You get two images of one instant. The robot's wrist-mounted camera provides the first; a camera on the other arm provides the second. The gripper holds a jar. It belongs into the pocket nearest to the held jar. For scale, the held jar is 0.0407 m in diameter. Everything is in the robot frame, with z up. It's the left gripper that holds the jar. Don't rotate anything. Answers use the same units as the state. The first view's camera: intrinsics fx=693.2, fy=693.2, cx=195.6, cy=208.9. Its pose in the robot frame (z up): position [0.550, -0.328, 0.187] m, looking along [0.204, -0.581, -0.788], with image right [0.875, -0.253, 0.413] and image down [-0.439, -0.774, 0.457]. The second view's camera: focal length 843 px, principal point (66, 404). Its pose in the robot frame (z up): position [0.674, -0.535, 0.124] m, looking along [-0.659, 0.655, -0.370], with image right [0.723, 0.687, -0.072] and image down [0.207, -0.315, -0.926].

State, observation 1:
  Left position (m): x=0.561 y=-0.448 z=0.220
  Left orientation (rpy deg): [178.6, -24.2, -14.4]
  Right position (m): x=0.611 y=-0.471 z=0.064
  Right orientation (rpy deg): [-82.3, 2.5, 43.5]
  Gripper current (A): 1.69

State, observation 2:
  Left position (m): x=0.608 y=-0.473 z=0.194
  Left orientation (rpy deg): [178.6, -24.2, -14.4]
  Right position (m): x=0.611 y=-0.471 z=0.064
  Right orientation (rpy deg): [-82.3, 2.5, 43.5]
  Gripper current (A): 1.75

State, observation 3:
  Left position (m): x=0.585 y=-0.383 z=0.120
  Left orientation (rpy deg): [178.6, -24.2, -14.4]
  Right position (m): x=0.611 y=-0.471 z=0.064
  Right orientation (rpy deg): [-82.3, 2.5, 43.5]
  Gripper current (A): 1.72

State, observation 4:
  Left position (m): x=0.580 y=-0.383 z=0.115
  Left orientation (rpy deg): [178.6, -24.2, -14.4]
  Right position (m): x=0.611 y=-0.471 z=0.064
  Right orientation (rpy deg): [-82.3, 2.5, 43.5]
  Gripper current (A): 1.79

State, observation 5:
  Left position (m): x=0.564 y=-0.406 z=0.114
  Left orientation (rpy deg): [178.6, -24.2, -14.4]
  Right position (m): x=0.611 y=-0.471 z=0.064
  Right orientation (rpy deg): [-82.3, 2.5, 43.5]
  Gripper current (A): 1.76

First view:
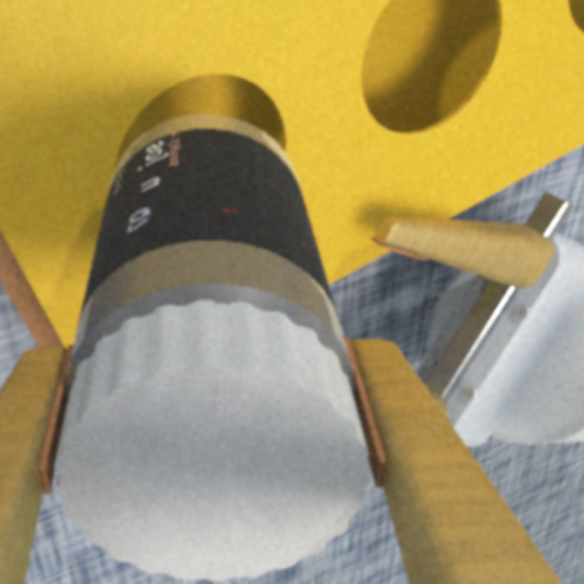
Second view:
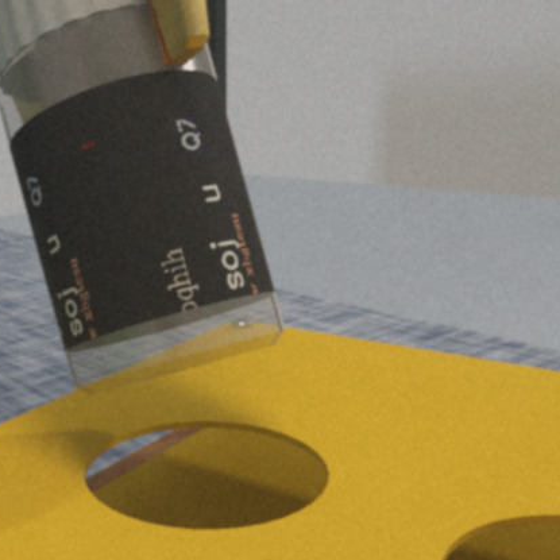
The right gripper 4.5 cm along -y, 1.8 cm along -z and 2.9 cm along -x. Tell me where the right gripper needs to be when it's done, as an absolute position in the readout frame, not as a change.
x=0.582 y=-0.516 z=0.046
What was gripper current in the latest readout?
1.76 A
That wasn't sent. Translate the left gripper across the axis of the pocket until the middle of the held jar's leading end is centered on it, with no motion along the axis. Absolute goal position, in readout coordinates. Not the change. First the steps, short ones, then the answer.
Now at x=0.564 y=-0.406 z=0.114
Move by x=0.007 y=-0.003 z=0.000
x: 0.564 + 0.007 = 0.571
y: -0.406 - 0.003 = -0.409
z: 0.114 + 0.000 = 0.114
=> x=0.571 y=-0.409 z=0.114
